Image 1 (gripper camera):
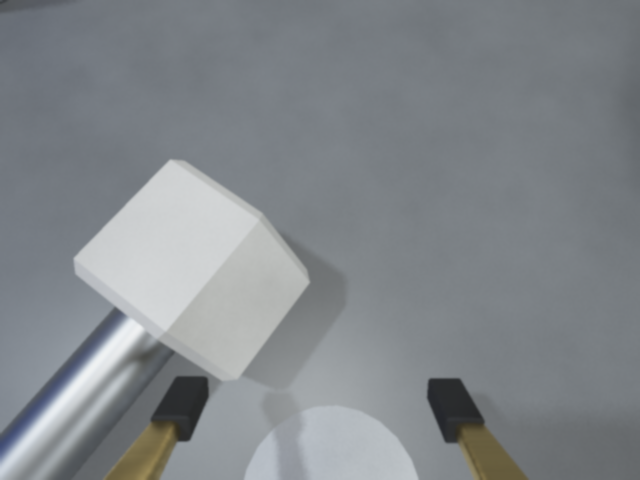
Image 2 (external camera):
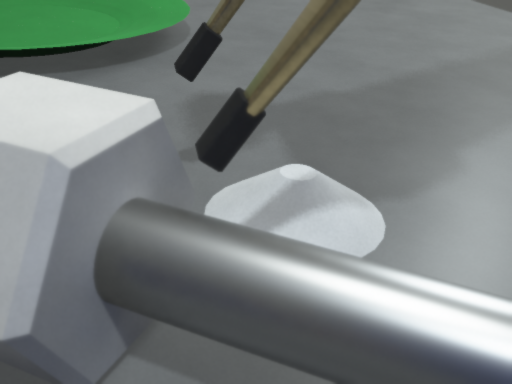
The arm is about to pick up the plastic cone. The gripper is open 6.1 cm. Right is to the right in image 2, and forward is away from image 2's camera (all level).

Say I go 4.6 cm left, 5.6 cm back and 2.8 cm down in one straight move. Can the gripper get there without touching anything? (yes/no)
no
